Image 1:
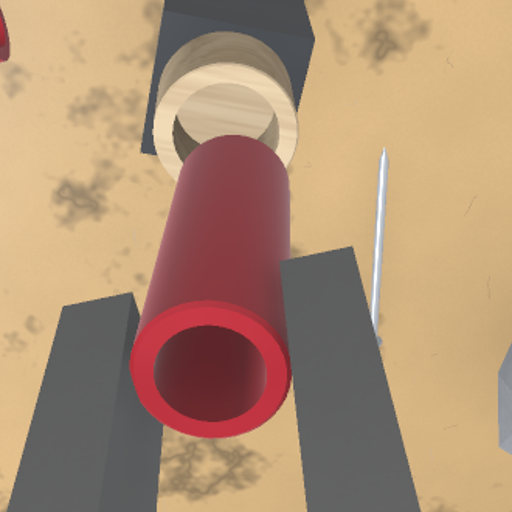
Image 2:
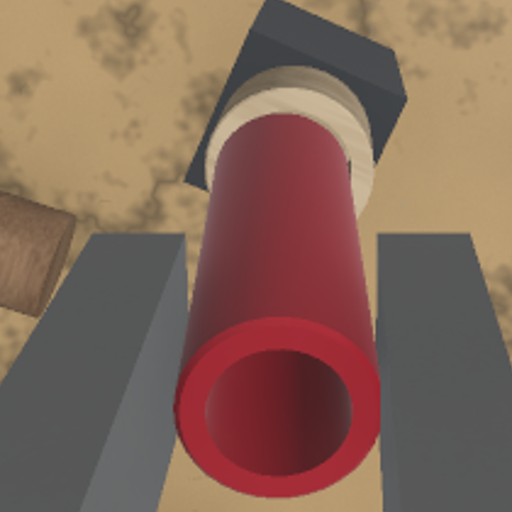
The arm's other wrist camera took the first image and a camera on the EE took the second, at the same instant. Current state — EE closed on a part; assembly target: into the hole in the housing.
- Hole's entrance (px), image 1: (226, 134)
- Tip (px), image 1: (233, 188)
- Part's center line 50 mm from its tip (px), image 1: (217, 315)
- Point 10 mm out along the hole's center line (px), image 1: (226, 154)
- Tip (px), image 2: (281, 177)
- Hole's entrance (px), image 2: (289, 171)
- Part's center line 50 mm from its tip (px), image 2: (280, 334)
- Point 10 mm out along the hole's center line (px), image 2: (286, 188)
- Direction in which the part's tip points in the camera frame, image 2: [-0.05, -0.32, 0.95]
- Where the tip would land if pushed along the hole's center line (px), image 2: (287, 148)
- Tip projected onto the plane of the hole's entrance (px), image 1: (232, 152)
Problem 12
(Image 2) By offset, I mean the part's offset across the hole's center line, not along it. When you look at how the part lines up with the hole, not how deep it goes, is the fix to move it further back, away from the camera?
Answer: Yes
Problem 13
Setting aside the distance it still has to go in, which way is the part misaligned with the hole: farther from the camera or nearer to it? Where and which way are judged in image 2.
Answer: Nearer
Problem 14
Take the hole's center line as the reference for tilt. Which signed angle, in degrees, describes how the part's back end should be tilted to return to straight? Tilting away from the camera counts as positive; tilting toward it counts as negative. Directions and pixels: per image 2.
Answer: -4°
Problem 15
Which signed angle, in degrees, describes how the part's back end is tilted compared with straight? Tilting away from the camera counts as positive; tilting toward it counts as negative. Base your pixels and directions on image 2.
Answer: +4°
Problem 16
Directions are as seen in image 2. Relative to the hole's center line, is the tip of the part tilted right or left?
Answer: Left
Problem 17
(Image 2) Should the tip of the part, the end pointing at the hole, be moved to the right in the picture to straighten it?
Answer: Yes
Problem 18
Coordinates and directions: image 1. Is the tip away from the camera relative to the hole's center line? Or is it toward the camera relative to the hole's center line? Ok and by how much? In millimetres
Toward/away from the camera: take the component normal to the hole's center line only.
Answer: Away, 3.9 mm
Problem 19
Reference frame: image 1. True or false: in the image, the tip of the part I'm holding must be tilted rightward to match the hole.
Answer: False
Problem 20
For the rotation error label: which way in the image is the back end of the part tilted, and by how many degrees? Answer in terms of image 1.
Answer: Left, 4°
